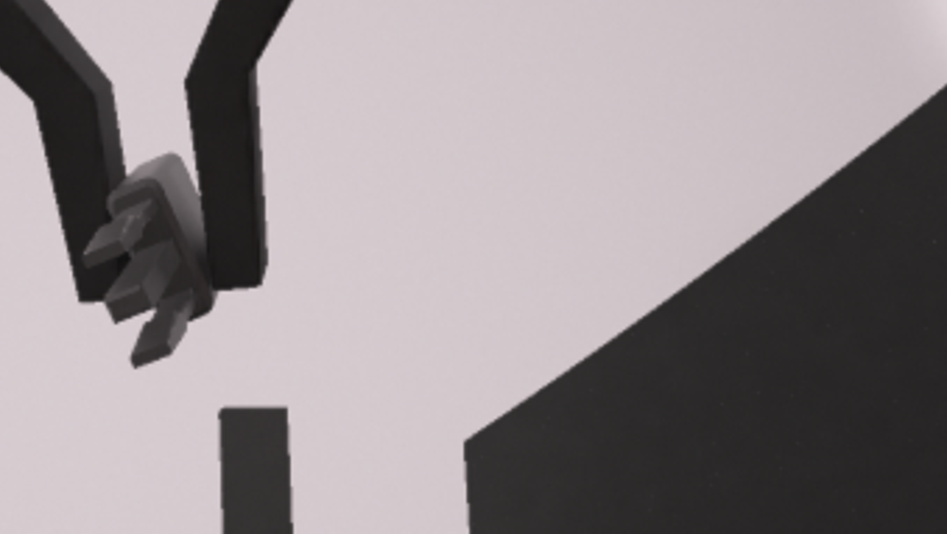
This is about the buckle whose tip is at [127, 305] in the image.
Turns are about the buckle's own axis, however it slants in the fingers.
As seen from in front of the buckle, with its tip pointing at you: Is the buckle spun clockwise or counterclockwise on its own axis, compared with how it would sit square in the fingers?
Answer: counterclockwise
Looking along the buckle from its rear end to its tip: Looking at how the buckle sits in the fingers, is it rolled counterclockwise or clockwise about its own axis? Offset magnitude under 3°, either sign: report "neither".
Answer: clockwise
